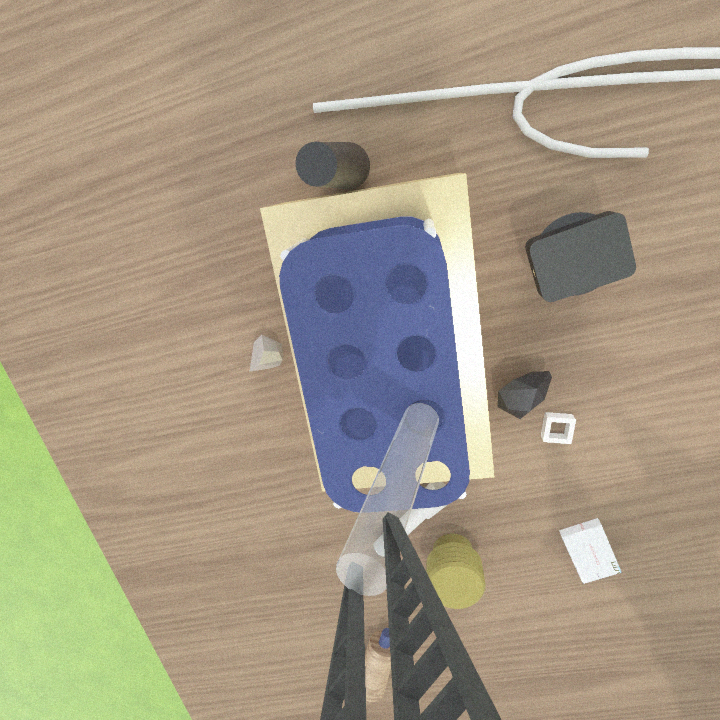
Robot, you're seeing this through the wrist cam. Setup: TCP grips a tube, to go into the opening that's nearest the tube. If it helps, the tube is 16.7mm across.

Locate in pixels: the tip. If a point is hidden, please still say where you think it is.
(421, 417)

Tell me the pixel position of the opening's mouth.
(424, 418)

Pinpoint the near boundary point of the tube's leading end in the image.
(421, 403)

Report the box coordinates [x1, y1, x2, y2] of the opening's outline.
[406, 401, 443, 434]

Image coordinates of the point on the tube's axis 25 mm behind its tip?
(410, 445)

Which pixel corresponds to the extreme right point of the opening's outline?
(443, 418)

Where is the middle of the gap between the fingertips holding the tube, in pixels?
(372, 543)

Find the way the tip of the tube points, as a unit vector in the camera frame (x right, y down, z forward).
[0.28, -0.38, 0.88]

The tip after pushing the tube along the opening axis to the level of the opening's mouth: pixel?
(421, 416)

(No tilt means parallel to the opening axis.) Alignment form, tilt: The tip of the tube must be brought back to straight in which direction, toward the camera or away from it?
The tip must be brought back 2.8° away from the camera.

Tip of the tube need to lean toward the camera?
No

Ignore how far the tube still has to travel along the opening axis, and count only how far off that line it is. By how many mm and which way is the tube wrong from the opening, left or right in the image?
1.5 mm left

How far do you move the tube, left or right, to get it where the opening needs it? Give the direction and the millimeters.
1.5 mm right

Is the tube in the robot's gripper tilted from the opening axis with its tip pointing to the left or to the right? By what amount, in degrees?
10.8 deg right

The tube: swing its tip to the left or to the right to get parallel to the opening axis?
Left

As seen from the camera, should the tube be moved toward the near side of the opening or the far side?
far

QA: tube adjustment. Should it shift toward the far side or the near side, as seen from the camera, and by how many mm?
Far side, 1.0 mm
